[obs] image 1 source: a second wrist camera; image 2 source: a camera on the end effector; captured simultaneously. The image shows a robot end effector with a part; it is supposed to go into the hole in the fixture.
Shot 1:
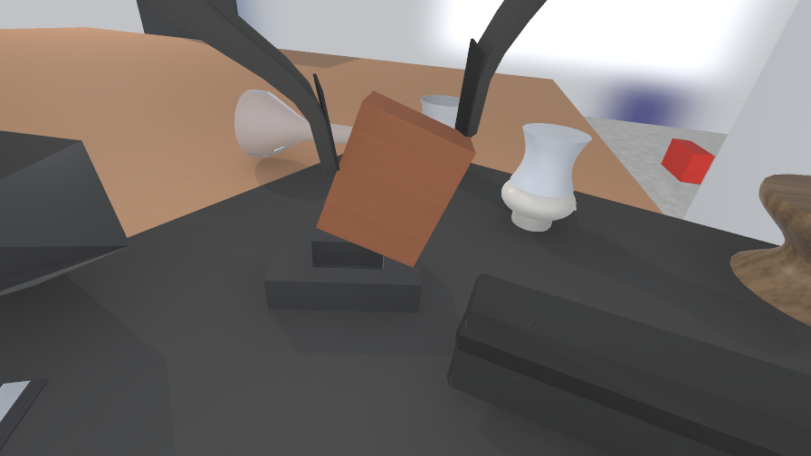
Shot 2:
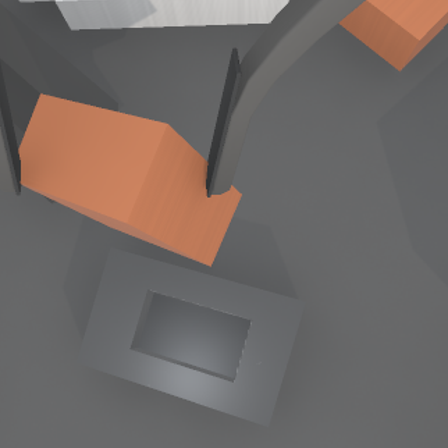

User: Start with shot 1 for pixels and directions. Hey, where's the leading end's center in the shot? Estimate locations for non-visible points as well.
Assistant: (370, 233)

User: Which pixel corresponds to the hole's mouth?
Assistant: (345, 254)

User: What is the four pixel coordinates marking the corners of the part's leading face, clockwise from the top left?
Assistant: (331, 202), (415, 238), (413, 267), (315, 227)

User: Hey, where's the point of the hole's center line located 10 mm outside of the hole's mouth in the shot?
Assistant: (345, 232)

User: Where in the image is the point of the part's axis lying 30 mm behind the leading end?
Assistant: (413, 137)

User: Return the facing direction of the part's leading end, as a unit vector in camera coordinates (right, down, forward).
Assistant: [-0.40, 0.79, 0.45]

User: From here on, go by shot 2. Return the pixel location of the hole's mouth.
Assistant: (189, 334)

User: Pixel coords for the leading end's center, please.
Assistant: (171, 211)

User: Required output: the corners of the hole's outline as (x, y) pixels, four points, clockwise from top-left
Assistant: (147, 289), (252, 319), (233, 382), (129, 349)

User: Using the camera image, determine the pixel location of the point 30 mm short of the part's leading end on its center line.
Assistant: (95, 163)

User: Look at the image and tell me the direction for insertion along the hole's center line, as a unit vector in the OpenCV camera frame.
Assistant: [0.22, 0.06, 0.97]

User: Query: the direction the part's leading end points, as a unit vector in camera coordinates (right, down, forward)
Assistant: [0.51, 0.14, 0.85]

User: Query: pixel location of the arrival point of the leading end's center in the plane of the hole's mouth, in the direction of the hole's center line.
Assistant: (183, 232)

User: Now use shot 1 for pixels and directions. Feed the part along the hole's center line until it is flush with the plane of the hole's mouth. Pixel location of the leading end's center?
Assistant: (367, 302)

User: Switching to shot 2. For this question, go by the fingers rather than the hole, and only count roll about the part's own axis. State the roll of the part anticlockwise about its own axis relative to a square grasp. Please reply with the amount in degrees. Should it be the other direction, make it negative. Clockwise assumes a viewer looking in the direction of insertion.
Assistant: -26

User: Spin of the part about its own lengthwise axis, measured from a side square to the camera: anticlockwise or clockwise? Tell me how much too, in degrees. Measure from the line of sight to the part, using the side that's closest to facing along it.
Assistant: Anticlockwise, 12 deg

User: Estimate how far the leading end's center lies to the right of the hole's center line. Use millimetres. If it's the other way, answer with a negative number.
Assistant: -1.5

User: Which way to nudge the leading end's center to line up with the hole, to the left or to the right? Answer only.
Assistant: Right

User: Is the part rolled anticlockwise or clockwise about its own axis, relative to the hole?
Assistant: Clockwise

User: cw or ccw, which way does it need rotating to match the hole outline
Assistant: ccw

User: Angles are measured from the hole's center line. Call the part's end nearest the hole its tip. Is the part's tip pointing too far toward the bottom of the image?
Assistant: Yes

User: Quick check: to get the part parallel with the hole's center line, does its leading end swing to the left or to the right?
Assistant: Left

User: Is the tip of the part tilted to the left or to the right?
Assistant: The tip is tilted to the right.

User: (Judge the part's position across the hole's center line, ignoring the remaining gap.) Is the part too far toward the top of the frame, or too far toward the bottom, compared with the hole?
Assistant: Too far toward the top
